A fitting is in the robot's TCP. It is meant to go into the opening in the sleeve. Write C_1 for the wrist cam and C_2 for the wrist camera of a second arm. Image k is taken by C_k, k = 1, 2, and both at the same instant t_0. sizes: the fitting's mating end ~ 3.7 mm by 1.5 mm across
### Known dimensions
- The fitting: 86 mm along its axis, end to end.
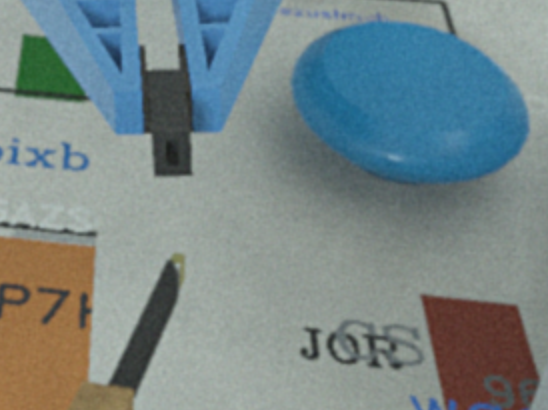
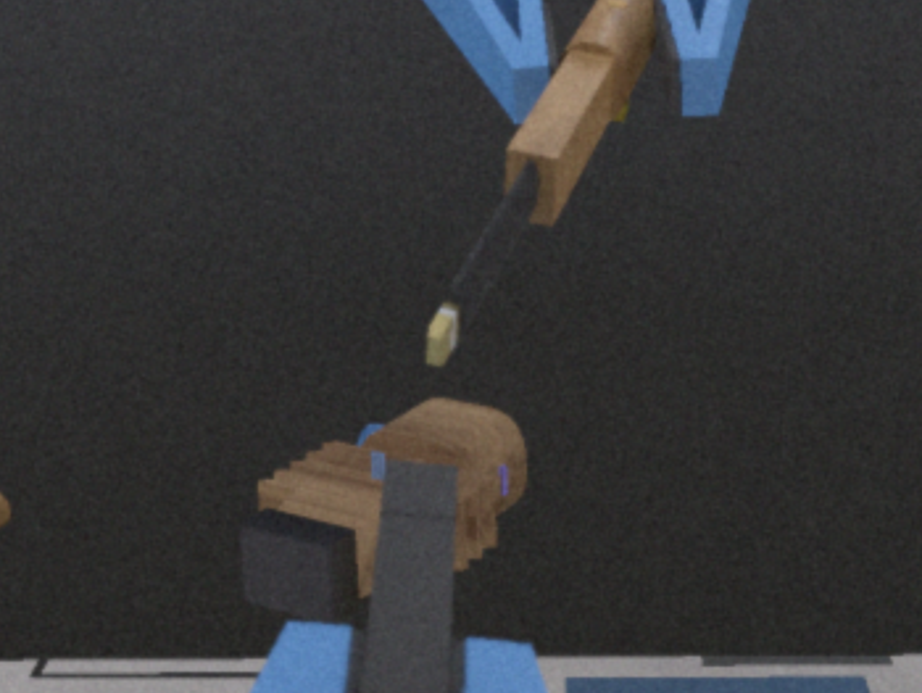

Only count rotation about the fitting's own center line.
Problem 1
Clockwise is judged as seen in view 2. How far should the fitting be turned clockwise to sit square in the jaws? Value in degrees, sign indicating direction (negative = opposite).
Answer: -7
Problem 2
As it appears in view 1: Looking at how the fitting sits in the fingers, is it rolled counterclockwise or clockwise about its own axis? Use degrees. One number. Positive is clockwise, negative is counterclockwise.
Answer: -7
